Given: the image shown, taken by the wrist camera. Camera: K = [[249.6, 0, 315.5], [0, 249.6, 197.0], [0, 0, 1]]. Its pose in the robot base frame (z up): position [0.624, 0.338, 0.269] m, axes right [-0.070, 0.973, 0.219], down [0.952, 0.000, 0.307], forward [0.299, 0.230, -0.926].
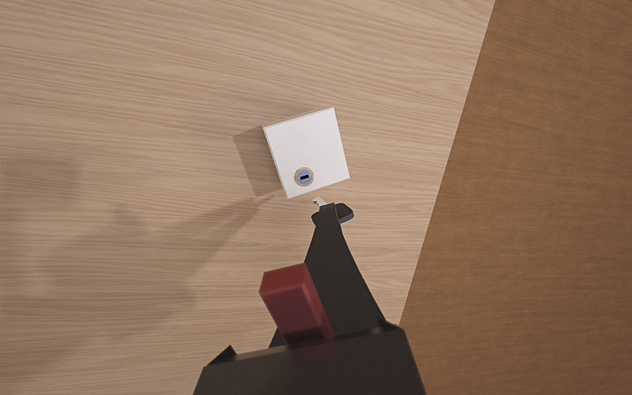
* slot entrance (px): [304, 177]
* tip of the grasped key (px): [315, 199]
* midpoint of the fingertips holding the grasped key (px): [329, 213]
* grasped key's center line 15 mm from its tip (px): [320, 203]
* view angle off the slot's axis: 17°
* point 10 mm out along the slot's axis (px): [306, 180]
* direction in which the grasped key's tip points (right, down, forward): [-0.24, -0.25, 0.94]
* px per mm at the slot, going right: 1.1
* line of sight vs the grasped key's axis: 20°
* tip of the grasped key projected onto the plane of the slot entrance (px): [313, 195]
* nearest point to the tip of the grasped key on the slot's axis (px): [306, 180]
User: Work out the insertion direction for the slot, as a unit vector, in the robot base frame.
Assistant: [0.00, 0.00, -1.00]
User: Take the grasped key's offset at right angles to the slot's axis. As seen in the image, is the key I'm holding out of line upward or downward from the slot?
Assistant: downward
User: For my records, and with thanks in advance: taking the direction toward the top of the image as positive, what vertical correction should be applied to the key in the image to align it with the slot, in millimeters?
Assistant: +16.8 mm
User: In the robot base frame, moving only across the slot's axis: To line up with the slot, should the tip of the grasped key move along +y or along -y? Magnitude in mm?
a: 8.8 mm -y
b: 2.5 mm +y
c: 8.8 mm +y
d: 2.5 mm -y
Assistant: a
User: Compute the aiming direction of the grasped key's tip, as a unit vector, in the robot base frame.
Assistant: [0.06, -0.01, -1.00]
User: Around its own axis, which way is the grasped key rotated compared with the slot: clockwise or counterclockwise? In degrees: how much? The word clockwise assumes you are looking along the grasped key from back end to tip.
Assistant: Unclear from this view: somewhere between 22° clockwise and 8° counterclockwise. I'd look again from closer, or from another side.
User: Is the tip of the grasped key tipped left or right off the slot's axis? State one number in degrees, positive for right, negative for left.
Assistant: -1
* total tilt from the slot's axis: 4°
